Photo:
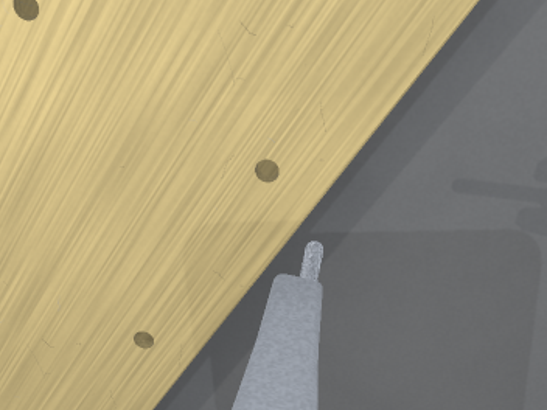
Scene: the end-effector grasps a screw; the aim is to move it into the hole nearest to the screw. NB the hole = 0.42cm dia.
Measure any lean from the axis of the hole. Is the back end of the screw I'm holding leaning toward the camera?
No.
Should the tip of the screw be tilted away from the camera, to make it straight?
Yes
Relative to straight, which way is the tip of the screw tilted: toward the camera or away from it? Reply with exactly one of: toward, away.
toward
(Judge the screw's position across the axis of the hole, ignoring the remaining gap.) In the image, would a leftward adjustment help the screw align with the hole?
Yes
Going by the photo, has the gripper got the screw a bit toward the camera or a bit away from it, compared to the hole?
A bit away from the camera, 6.2 mm.
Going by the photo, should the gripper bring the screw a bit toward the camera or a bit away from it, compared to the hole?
A bit toward the camera, 6.2 mm.
